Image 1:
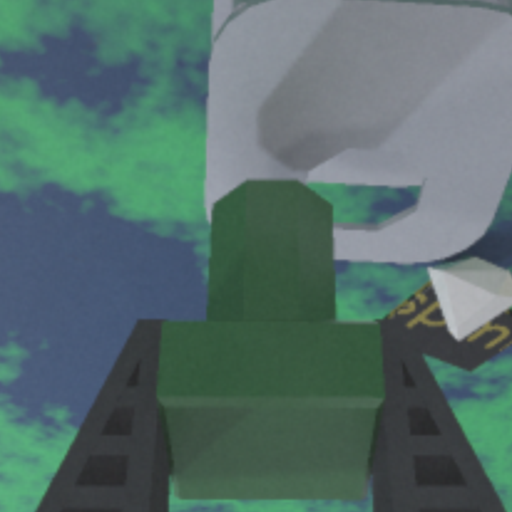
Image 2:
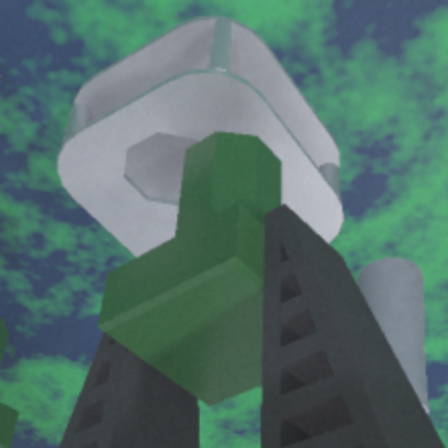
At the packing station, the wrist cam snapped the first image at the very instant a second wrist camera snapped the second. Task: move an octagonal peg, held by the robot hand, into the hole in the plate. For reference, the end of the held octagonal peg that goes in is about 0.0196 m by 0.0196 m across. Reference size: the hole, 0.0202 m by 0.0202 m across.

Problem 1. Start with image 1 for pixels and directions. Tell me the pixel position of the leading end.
(272, 220)

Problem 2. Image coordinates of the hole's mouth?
(363, 191)

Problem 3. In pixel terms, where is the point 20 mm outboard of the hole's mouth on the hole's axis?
(369, 282)

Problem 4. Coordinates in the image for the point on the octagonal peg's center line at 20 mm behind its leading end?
(271, 317)

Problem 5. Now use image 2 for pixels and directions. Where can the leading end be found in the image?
(231, 170)

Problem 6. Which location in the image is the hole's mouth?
(170, 171)

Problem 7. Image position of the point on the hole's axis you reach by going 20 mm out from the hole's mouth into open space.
(161, 235)

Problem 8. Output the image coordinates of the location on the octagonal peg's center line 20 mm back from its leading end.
(227, 240)

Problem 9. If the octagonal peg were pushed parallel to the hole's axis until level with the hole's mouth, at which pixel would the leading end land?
(233, 143)

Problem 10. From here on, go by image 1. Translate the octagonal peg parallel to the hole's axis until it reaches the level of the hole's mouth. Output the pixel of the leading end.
(272, 182)

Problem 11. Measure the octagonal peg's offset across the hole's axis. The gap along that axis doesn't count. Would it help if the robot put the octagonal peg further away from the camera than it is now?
Yes

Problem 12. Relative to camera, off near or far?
Near

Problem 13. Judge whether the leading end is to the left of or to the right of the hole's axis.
Left

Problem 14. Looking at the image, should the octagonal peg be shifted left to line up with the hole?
No

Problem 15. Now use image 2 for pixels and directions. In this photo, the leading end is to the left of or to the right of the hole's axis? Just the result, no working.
Right

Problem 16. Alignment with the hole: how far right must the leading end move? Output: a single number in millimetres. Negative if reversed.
-12.9
